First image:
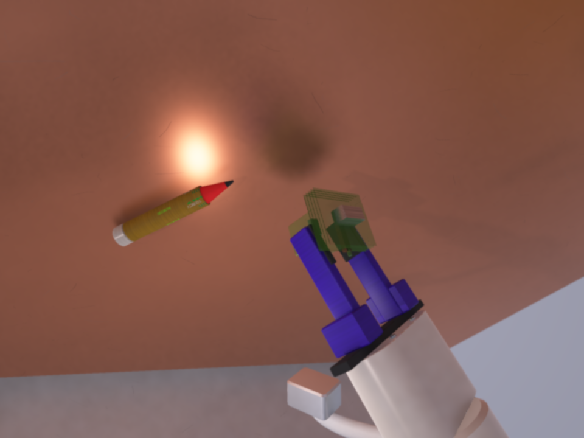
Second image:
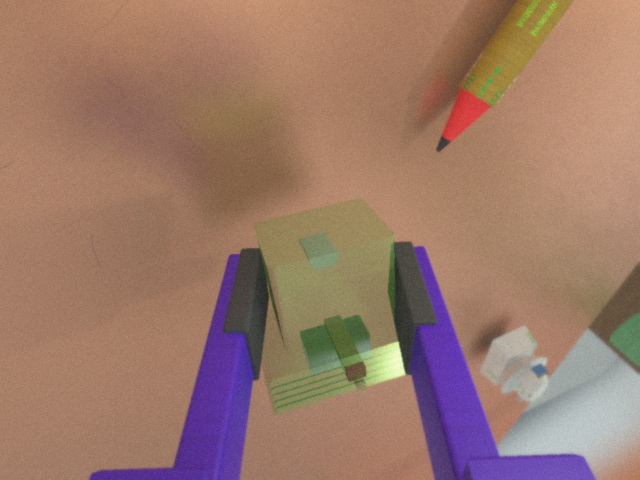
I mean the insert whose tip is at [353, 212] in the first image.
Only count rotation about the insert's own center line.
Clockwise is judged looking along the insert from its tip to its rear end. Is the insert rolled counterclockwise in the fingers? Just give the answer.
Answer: No
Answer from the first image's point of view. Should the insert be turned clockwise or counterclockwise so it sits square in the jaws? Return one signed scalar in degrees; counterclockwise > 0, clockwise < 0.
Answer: +15
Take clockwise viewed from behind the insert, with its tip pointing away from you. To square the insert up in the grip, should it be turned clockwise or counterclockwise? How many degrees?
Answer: Clockwise, 15 deg
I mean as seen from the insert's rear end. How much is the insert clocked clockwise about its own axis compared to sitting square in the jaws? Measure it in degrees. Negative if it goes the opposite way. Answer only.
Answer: -15
